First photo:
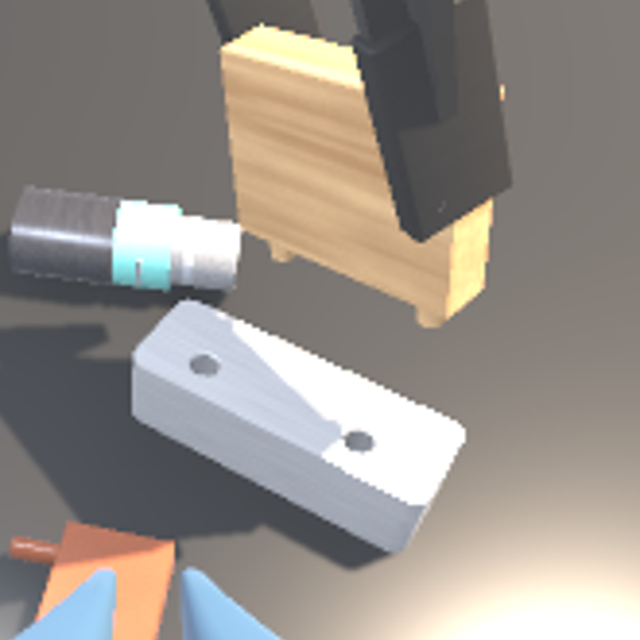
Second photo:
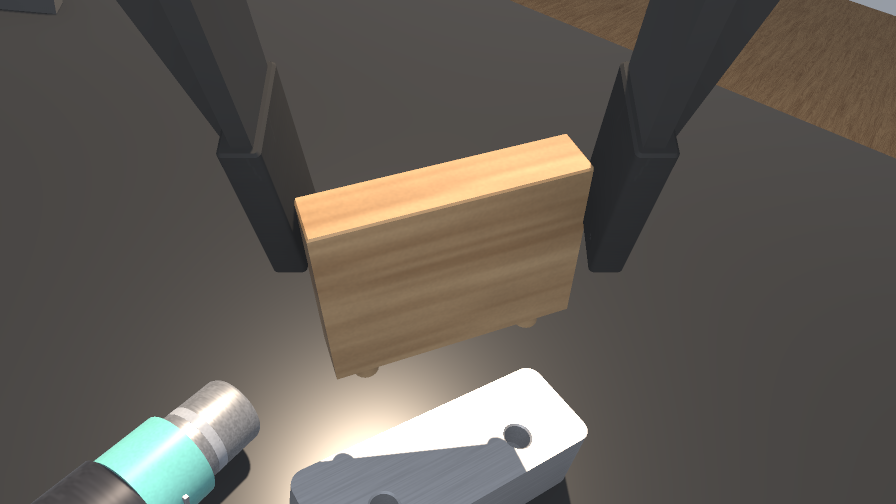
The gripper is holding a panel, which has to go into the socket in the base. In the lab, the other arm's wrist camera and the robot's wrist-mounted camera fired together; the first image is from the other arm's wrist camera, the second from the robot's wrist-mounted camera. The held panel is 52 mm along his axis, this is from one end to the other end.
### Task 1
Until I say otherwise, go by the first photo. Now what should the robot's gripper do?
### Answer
Tilt the panel's upper end 12.5° right and 3.8° toward the camera, pivoting on its leading end. Twist it 13.9° counterclockwise, as seen from its upper end. Move the panel 10 mm left and 16 mm toward the camera. Then slide it straight in.

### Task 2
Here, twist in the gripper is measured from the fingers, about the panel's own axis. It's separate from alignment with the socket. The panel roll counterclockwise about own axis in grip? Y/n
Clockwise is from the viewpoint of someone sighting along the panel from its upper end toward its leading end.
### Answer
yes
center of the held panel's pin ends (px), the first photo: (353,286)
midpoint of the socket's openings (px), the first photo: (279,401)
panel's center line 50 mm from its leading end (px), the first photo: (350,74)
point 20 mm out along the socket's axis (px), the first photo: (292,344)
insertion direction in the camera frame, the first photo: [-0.04, 0.61, 0.79]
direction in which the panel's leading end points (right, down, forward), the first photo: [0.15, 0.70, 0.70]
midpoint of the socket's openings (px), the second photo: (455,469)
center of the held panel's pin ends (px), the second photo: (447,343)
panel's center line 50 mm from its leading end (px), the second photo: (447,189)
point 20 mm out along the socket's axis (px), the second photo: (472,420)
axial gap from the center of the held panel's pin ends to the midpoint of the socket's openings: 25 mm
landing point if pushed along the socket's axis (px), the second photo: (430,407)
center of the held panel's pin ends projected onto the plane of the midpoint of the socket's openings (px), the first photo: (332,361)

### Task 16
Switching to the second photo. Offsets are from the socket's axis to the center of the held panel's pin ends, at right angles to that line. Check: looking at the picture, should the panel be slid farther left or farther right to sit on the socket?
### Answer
Farther right

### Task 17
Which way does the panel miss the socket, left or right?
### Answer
left
